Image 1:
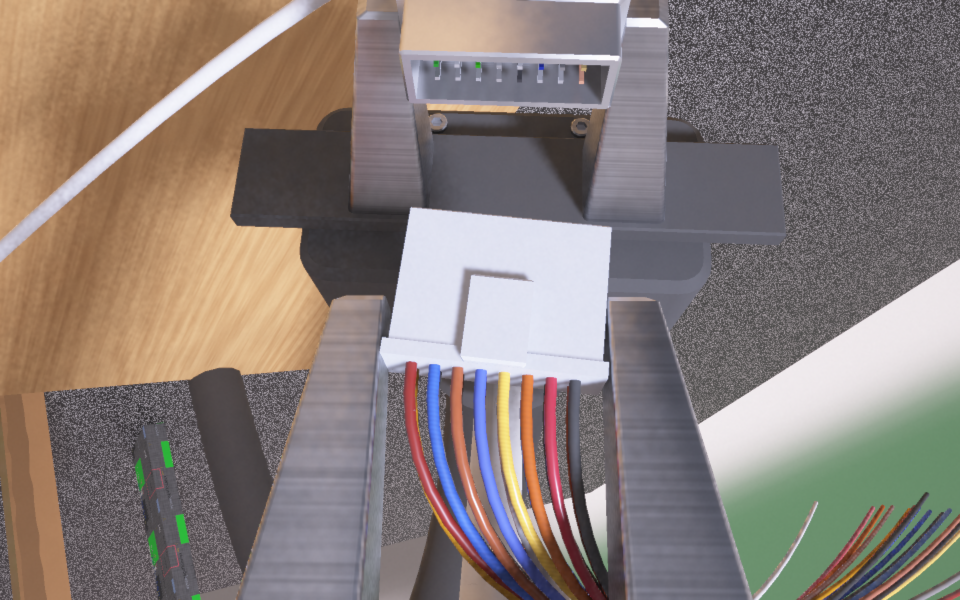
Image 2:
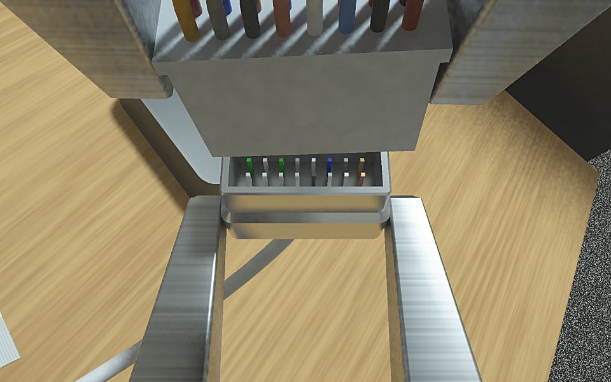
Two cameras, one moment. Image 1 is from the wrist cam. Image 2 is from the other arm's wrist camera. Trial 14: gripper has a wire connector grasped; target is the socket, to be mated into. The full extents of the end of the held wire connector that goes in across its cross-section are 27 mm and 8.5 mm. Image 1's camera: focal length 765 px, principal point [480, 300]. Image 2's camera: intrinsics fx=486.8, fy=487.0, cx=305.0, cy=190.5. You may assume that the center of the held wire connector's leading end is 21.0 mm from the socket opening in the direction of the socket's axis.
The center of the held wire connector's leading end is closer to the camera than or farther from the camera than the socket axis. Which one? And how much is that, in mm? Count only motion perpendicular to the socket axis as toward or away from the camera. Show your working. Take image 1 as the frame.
Image 1: leading end at [509, 229], socket at [509, 82]
Image 2: leading end at [312, 127], socket at [305, 163]
Let g be the gap along the axis, d the offset away from image 1's camera, and s the offset to the right in image 1
s ≈ 0.9 mm
In image 1 it looks 19.6 mm out along the axis: 0.81 g + 0.59 d = 19.6
In image 2 it looks 4.9 mm out along the axis: 0.43 g - 0.9 d = 4.9
Solving: g = 20.9 mm, d = 4.5 mm
Final answer: 4.5 mm farther

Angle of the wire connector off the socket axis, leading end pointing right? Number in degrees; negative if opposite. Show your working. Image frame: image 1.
Leading end at [509, 229]
20 mm back along its center line: [493, 367]
If it were straight, that would be at [504, 368]
The difference has a component of 11.2 px left
At about 7.7 px/mm, that's 11.2 / 7.7 = 1.5 mm
Its back end leans asin(1.5 / 20) = 4° that way, so its leading end points right
Final answer: +4

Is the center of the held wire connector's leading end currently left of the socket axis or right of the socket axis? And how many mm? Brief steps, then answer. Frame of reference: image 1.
Leading end at [509, 229], socket at [509, 82]
Gap along the axis ≈ 21.0 mm
Pushed straight in, it lands at [514, 102]
Its miss has a component of 6.4 px right
Scale that way ≈ 6.85 px/mm
Offset = 6.4 / 6.85 = 0.9 mm
Final answer: 0.9 mm right
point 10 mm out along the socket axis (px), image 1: [506, 143]
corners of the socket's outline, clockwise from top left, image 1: [410, 59], [610, 65], [601, 104], [416, 98]
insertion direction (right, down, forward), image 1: [0.05, -0.94, 0.35]
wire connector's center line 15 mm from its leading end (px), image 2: [304, 57]
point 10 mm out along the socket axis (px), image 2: [305, 136]
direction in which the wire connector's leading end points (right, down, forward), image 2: [0.07, 0.39, 0.92]
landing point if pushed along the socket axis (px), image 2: [310, 186]

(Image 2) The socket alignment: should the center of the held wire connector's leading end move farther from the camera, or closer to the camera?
farther

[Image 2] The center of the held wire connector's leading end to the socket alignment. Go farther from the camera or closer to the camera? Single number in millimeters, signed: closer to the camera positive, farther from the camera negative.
-4.6
